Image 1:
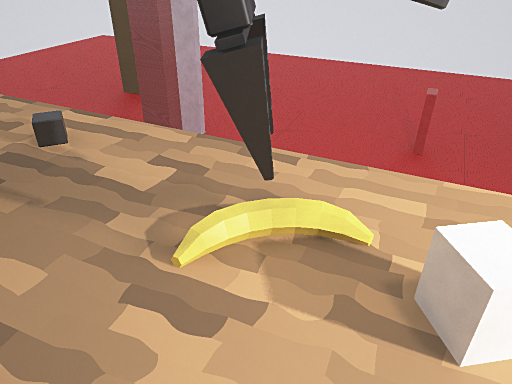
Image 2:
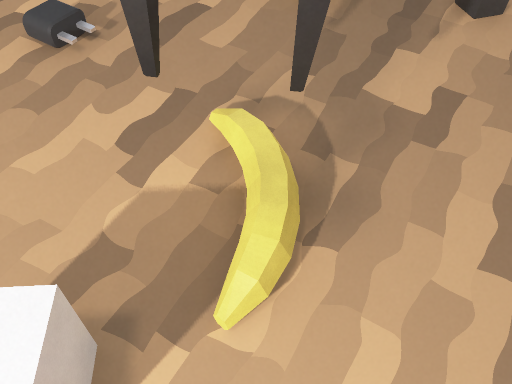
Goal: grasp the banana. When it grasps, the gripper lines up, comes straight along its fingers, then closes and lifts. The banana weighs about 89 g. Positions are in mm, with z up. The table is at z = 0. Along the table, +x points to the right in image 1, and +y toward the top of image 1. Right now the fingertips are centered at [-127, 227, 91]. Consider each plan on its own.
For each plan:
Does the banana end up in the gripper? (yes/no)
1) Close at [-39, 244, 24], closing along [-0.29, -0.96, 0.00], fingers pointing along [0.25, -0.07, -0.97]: no
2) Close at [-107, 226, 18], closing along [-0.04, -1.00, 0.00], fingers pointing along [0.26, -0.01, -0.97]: no
